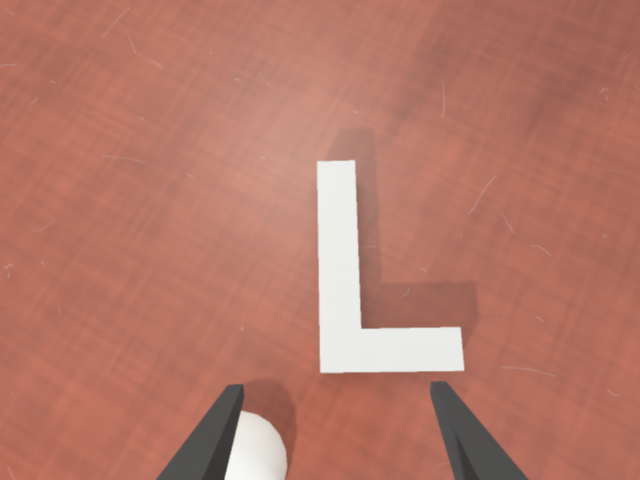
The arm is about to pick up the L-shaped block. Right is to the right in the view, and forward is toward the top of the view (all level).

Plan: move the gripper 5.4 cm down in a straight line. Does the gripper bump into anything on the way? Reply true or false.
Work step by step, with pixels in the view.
Path of the gripper's tip: [336, 388] to [336, 374]
Height above the table: 7.6 cm to 2.3 cm
Nothing is in the way.
Answer: false
